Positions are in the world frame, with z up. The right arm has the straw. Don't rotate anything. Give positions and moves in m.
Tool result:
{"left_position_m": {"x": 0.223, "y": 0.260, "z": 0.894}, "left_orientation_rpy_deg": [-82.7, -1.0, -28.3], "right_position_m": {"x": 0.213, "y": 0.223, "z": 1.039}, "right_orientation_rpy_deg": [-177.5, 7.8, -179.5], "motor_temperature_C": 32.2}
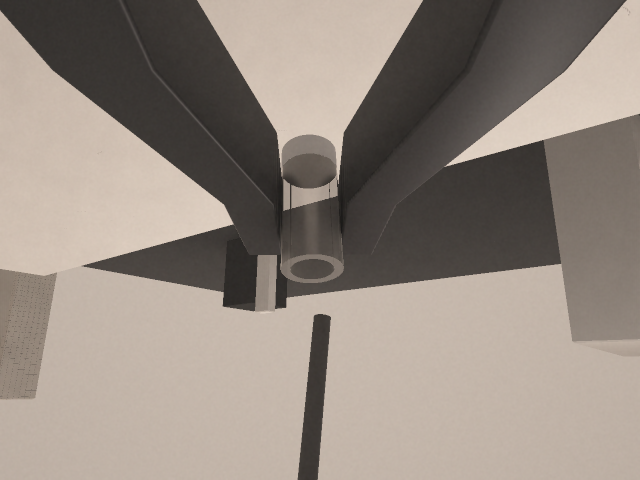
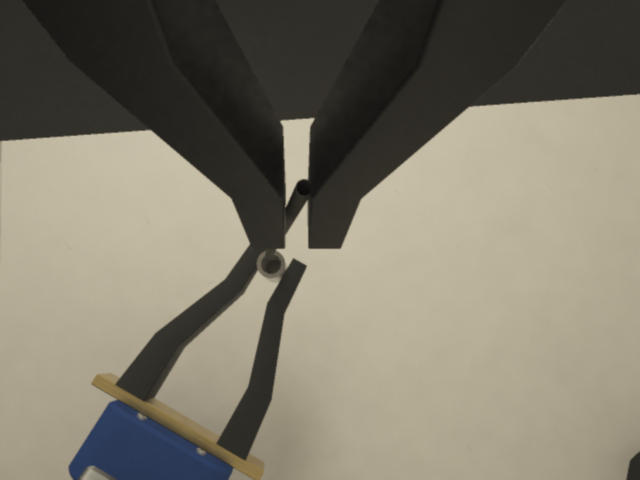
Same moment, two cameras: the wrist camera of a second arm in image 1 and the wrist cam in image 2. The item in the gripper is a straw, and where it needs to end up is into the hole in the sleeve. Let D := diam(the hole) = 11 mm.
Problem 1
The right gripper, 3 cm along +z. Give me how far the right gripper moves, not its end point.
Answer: {"x": 0.000, "y": 0.000, "z": 0.030}
